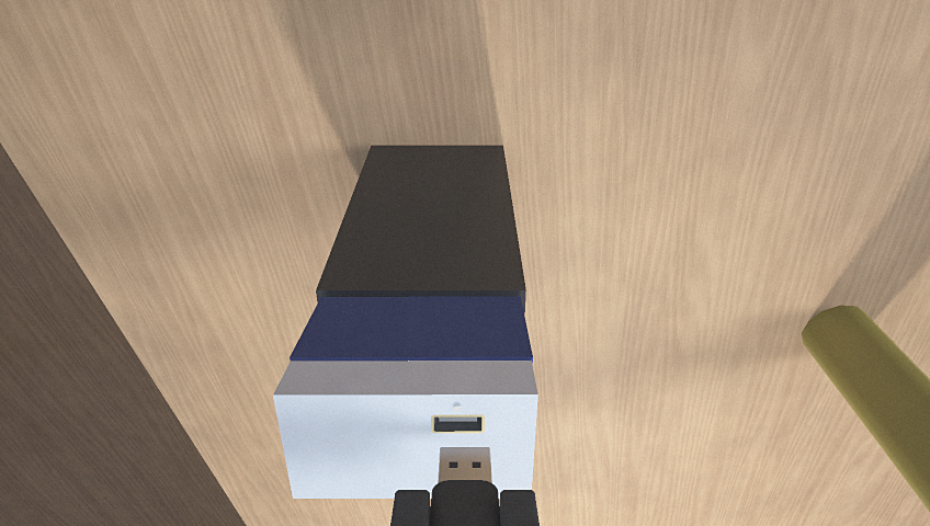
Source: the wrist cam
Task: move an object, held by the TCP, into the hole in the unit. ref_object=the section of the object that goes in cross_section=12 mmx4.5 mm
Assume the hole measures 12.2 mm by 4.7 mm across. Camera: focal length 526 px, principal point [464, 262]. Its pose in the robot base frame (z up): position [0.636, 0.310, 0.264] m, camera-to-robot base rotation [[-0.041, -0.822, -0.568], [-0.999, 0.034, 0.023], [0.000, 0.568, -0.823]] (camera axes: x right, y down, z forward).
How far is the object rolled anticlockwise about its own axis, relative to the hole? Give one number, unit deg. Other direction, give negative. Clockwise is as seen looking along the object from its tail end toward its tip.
0
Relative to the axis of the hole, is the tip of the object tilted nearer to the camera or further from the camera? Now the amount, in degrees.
0°
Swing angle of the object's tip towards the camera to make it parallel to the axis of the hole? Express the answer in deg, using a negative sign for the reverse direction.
0
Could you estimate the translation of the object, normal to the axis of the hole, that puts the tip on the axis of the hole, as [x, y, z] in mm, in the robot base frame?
[1.7, 1.7, -0.3]
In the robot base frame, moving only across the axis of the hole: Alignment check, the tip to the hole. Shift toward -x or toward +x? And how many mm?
1.7 mm +x
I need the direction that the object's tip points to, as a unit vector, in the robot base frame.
[-0.17, 0.01, -0.98]
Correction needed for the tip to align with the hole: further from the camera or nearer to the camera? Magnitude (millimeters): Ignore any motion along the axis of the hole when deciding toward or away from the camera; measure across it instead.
1.7 mm nearer
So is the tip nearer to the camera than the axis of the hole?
No
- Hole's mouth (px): [457, 424]
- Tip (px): [464, 453]
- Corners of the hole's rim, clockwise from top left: [433, 416], [482, 416], [481, 431], [433, 431]
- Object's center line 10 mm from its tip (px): [464, 487]
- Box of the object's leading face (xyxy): [439, 446, 490, 460]
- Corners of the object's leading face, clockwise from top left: [439, 446], [490, 446], [489, 460], [440, 460]
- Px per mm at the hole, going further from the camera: 3.1
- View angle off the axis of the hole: 42°
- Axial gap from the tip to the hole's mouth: 8.3 mm
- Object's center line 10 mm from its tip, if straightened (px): [464, 487]
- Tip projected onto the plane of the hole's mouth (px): [464, 429]
